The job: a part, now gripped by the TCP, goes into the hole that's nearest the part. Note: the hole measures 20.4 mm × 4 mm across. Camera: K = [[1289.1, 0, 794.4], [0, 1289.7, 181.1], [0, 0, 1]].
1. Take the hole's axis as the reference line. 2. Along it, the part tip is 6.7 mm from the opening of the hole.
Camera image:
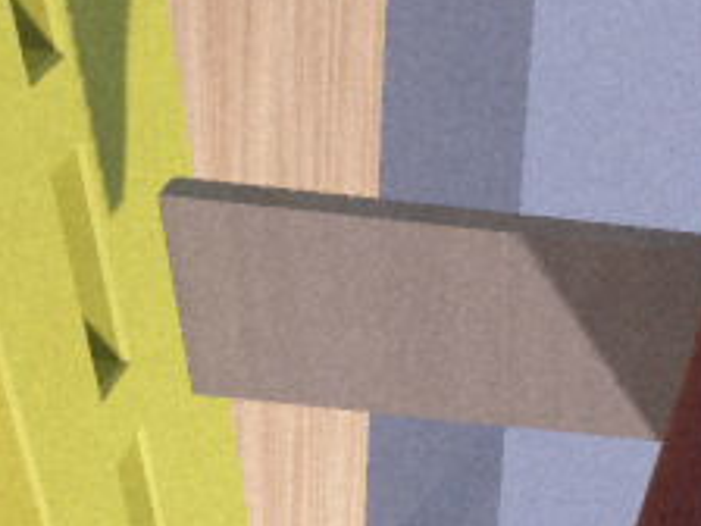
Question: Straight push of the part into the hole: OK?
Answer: Yes. It's lined up and straight, so guide it straight in.
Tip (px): (181, 289)
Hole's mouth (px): (93, 276)
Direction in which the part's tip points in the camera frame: [-0.99, -0.11, -0.05]
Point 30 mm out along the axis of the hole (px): (493, 317)
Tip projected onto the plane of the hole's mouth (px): (90, 280)
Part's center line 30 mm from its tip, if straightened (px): (580, 331)
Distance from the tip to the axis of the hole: 0.5 mm
